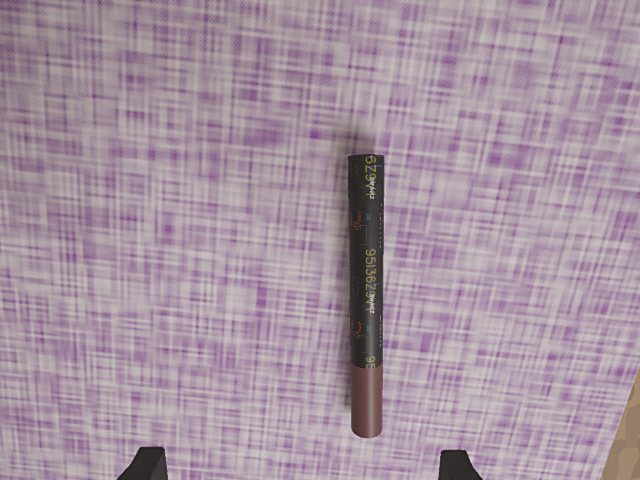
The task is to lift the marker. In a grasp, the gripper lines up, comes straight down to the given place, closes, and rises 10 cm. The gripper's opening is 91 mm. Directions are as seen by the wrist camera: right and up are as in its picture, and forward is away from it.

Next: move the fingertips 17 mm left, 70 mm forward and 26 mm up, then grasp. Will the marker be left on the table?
Yes

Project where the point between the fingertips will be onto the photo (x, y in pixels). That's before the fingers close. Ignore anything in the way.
(273, 344)

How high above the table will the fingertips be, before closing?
9 mm
